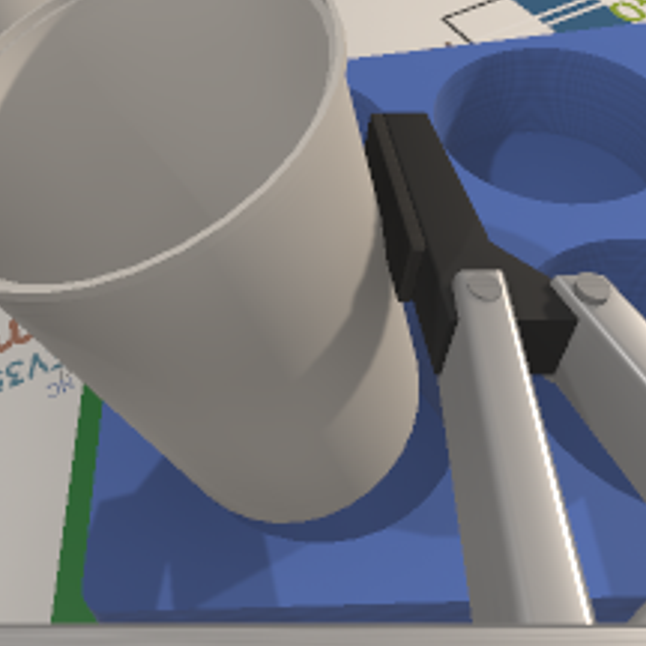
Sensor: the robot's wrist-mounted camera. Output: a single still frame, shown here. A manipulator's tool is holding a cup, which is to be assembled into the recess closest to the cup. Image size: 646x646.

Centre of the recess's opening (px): (310, 385)
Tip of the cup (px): (288, 383)
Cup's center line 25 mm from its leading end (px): (250, 319)
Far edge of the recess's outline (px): (287, 268)
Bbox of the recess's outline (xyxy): [169, 266, 461, 542]
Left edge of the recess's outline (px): (169, 406)
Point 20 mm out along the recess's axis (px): (301, 332)
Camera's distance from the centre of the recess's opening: 19.8 cm
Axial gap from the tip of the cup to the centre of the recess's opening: 5.4 mm
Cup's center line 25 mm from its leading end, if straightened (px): (274, 313)
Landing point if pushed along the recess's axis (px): (290, 396)
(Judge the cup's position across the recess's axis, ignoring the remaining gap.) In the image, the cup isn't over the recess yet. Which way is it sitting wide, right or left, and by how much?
Left, 4.6 mm
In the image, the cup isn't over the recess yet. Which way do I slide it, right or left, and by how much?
Right, 4.6 mm
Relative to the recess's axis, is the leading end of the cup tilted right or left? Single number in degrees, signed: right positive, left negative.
11
